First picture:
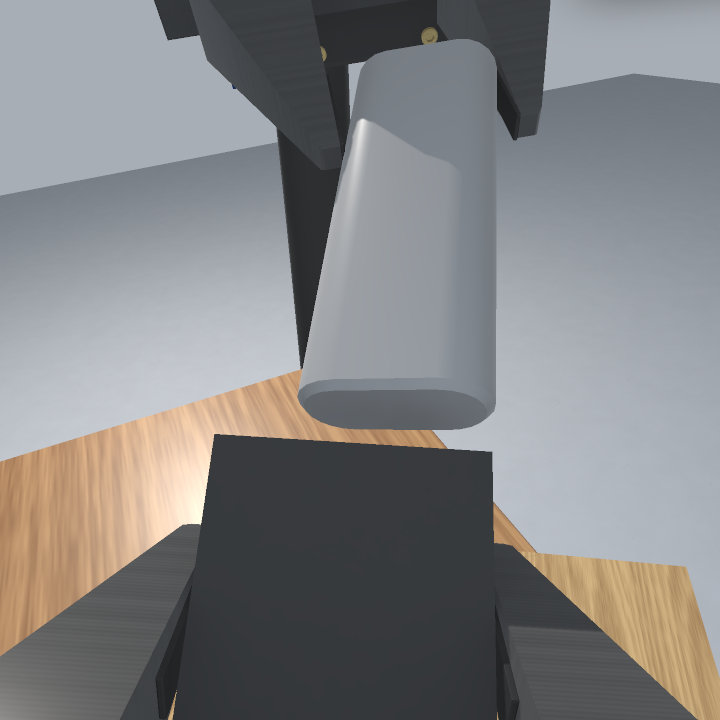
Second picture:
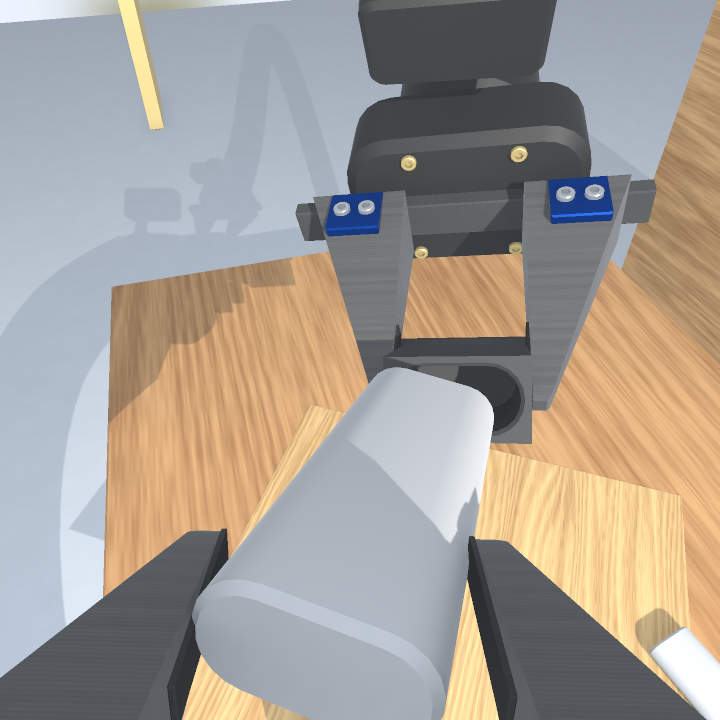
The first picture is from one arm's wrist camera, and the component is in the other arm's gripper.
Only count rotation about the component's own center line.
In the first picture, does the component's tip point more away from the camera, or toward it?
toward
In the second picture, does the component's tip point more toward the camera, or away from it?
away
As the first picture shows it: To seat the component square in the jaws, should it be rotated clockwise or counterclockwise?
clockwise
